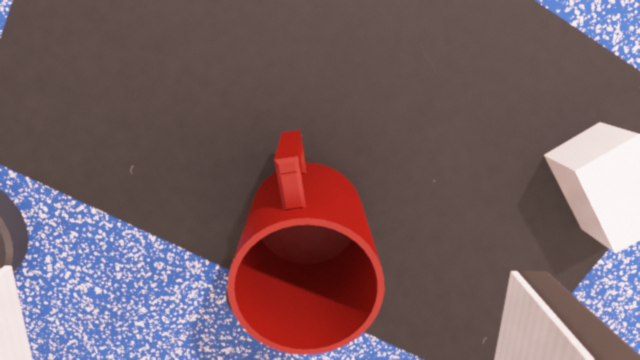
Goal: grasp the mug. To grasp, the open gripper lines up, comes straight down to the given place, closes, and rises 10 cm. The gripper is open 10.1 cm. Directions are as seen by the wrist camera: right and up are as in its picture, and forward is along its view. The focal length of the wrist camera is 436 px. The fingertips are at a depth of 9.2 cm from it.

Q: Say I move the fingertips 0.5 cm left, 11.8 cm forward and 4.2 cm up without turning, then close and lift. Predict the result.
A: The fingers miss it, and close on air.
